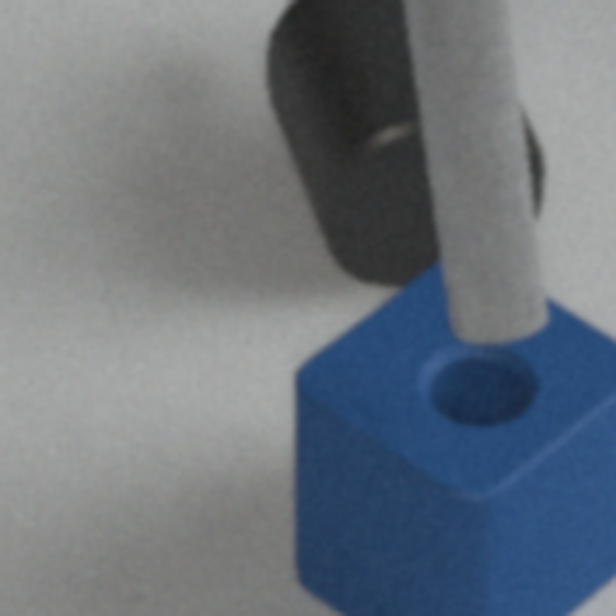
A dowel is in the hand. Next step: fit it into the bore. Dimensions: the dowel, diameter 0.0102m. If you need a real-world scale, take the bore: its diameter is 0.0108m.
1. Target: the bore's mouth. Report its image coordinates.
[478, 384]
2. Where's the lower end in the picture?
[499, 322]
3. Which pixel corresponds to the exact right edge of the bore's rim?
[527, 386]
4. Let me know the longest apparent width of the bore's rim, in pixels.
99
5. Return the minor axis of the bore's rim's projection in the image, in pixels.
69
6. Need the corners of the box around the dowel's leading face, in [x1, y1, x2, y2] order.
[451, 302, 547, 342]
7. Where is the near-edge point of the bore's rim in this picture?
[476, 419]
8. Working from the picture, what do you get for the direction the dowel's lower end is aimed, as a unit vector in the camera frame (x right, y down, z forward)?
[0.11, 0.86, 0.50]
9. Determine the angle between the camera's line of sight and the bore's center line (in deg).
46
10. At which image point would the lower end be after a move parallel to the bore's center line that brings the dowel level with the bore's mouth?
[495, 413]
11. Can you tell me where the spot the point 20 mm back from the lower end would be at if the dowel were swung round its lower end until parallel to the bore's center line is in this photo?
[506, 177]
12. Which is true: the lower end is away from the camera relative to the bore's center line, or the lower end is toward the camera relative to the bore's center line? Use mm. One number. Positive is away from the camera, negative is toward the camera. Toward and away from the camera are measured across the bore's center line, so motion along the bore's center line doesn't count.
-4.4
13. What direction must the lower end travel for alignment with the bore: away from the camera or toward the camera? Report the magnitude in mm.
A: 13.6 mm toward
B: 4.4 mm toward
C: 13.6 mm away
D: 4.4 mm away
D
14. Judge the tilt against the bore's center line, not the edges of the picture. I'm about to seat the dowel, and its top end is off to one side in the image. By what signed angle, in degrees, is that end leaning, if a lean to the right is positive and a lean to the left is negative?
-10°
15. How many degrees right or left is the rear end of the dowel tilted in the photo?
10° left.
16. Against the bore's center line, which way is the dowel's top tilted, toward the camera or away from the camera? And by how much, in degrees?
19° away
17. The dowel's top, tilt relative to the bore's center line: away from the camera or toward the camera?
Away
